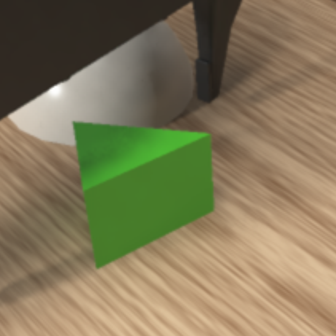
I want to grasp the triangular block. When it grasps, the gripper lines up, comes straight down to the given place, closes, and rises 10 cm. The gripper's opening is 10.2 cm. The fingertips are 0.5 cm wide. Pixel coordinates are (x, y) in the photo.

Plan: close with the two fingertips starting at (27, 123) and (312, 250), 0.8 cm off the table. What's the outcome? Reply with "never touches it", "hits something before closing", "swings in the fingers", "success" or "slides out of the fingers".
success
